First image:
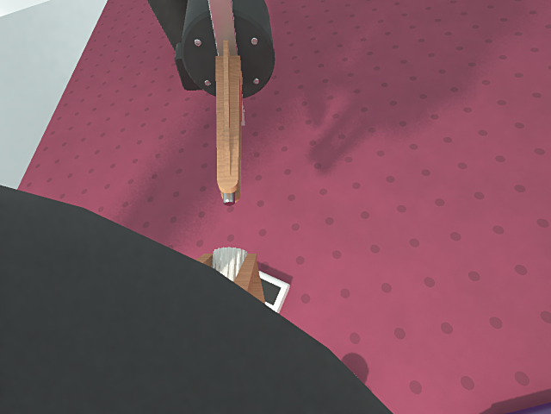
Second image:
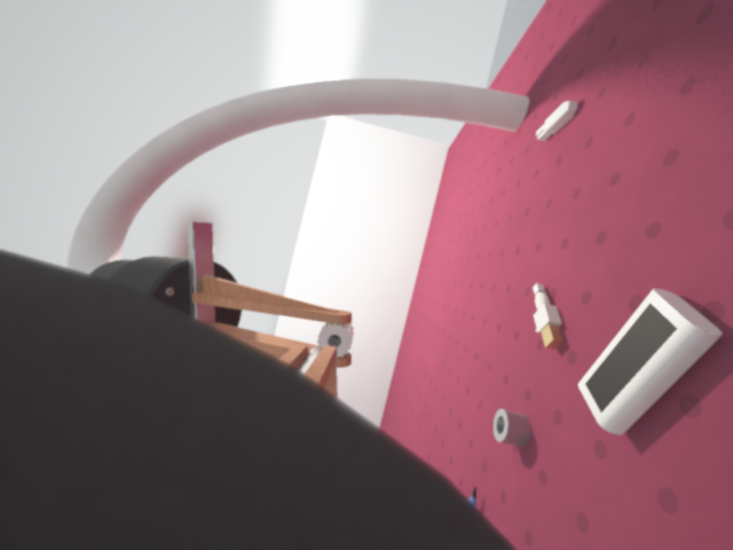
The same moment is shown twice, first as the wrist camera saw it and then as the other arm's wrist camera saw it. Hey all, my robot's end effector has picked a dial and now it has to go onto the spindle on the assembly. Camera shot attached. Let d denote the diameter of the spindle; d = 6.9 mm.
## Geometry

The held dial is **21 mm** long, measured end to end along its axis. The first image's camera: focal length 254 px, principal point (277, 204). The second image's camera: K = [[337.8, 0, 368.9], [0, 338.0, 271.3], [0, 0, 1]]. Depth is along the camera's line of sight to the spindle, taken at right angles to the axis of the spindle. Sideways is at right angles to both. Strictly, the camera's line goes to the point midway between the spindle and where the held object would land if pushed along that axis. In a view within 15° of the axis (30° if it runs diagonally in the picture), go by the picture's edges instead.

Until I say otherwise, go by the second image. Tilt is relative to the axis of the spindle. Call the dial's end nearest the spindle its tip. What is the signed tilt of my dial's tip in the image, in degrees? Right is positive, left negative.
3°

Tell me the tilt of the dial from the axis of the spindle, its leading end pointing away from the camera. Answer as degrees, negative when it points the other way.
+4

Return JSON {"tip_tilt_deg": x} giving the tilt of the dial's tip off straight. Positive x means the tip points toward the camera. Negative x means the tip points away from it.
{"tip_tilt_deg": -4}
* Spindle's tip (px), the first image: (229, 203)
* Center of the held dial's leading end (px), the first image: (230, 252)
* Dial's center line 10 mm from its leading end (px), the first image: (228, 271)
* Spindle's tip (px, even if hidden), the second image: (318, 353)
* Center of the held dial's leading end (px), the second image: (334, 341)
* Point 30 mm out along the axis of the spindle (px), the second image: (327, 339)
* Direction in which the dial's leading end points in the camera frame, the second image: [0.01, 0.09, -1.00]
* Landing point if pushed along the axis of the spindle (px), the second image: (327, 354)
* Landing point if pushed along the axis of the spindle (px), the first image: (230, 207)
